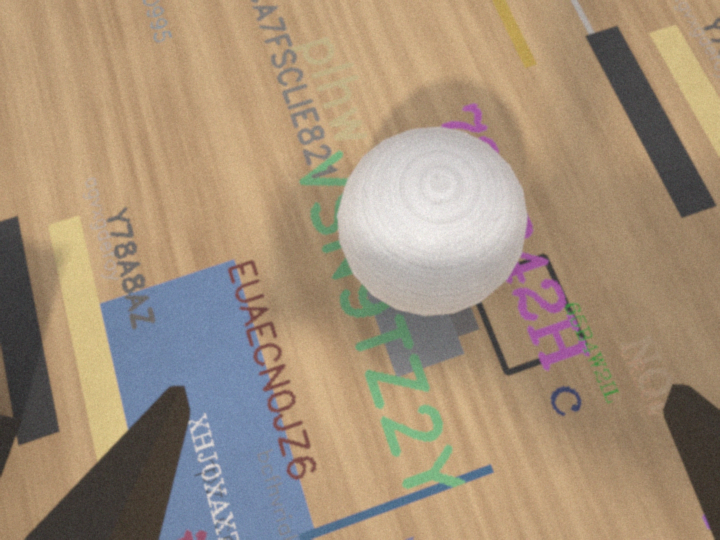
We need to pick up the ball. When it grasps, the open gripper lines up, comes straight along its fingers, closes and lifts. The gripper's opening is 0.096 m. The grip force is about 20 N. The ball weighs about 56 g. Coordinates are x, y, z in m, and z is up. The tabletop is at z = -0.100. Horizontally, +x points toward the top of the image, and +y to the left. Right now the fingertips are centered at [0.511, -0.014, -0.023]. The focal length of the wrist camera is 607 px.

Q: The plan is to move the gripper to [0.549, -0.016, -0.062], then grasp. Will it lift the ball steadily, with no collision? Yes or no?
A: No

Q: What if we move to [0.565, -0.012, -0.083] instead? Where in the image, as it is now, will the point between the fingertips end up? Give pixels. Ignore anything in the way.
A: [400, 240]

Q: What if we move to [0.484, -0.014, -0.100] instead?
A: [408, 503]

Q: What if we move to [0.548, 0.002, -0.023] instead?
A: [348, 225]
